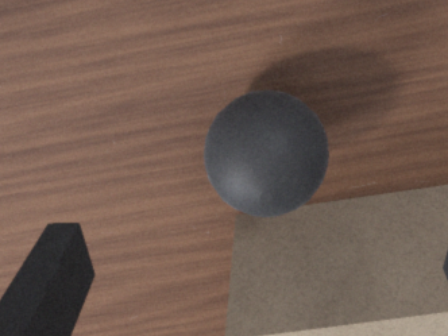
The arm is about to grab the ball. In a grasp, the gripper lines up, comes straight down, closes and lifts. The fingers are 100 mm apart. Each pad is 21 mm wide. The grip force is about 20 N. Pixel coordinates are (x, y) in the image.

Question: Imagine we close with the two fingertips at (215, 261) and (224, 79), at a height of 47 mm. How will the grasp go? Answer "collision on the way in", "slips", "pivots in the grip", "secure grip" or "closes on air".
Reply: slips
